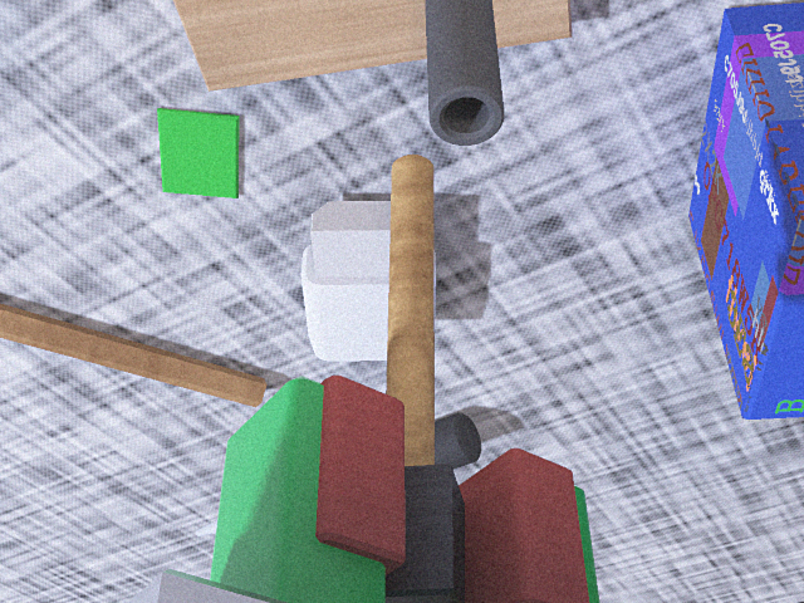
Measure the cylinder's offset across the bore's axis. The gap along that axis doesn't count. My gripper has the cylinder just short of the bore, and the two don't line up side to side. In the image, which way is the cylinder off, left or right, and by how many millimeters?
Left, 7.4 mm
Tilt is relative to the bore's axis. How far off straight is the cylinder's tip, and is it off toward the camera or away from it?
9.3°, toward the camera
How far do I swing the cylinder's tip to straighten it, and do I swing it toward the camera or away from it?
9.3°, away from the camera
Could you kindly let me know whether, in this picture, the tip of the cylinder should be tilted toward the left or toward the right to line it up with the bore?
The tip should be tilted toward the left.
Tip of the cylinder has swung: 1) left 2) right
2
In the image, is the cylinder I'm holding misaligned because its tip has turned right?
Yes
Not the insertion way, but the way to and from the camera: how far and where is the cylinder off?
6.2 mm too far from the camera
